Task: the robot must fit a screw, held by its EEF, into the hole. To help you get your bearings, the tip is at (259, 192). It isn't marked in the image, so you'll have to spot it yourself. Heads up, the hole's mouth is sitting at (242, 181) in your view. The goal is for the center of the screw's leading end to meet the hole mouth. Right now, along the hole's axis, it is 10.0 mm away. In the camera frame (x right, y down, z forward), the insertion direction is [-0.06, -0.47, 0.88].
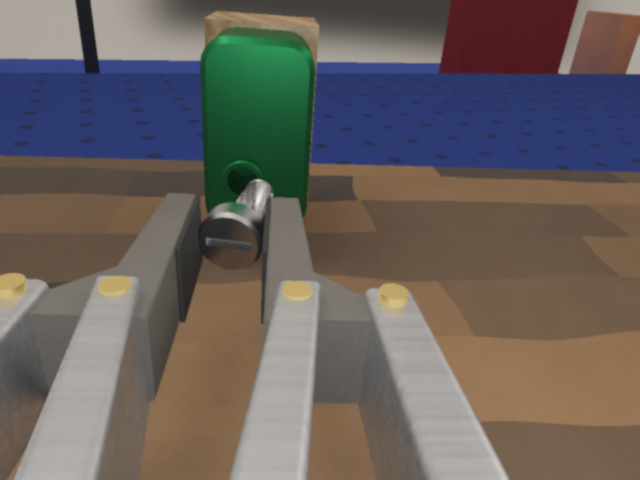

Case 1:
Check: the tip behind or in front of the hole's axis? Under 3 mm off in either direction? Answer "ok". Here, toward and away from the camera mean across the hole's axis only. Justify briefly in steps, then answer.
Tip at (259, 192), hole at (242, 181)
Gap along the axis ≈ 10.0 mm
Pushed straight in, it lands at (261, 179)
Its miss has a component of 5.6 px toward the viewer
Scale that way ≈ 3.13 px/mm
Offset = 5.6 / 3.13 = 1.8 mm
Final answer: ok
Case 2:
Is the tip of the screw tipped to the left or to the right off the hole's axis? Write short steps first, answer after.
Tip at (259, 192)
30 mm back along its center line: (229, 242)
If it were straight, that would be at (253, 243)
The difference has a component of 24.2 px to the left
At about 4.45 px/mm, that's 24.2 / 4.45 = 5.4 mm
Its back end leans asin(5.4 / 30) = 10° that way, so its tip points to the right
Final answer: Right
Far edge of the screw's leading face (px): (257, 204)
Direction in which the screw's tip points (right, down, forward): [0.12, -0.47, 0.88]
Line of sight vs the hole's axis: 22 degrees
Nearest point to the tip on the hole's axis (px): (240, 194)
